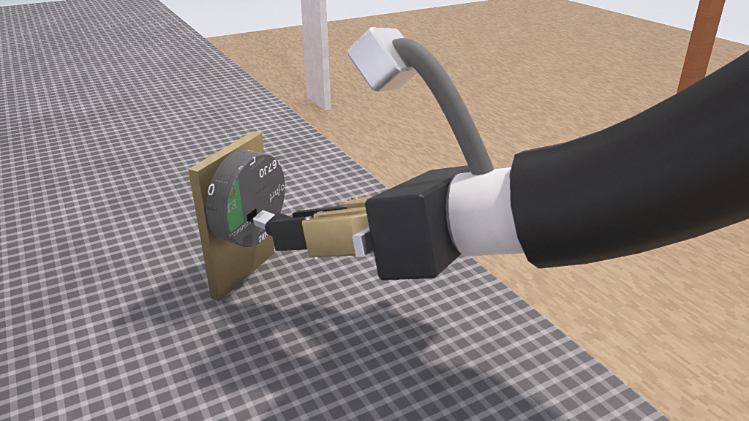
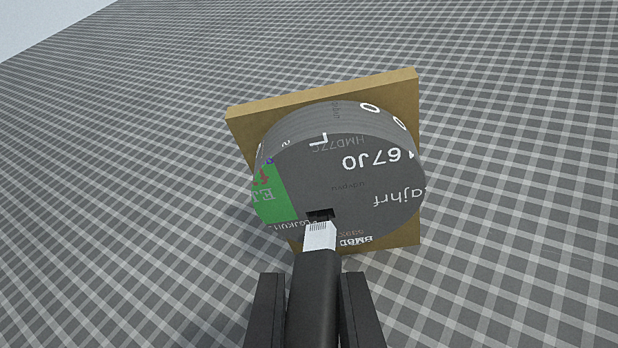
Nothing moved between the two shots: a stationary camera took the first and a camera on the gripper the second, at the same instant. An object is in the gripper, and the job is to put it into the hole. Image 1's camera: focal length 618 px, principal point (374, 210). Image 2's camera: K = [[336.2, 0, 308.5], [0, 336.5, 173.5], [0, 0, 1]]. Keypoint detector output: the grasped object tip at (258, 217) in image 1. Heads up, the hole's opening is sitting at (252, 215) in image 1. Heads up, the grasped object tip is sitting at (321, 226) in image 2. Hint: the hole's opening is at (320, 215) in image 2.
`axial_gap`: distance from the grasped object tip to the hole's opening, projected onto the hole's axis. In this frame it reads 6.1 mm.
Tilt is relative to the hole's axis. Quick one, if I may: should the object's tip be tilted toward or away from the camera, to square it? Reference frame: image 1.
Toward
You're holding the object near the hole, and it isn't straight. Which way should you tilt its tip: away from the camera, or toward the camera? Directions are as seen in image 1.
toward
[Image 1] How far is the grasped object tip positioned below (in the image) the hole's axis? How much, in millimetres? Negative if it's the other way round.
0.2
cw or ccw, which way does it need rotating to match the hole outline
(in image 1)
cw
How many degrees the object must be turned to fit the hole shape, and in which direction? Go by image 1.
11° clockwise
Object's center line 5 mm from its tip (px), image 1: (263, 219)
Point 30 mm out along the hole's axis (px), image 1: (284, 224)
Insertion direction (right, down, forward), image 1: [-0.89, -0.22, 0.39]
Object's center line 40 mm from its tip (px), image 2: (312, 320)
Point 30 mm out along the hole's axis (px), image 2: (323, 277)
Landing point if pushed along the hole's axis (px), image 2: (320, 215)
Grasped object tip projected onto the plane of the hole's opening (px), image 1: (252, 215)
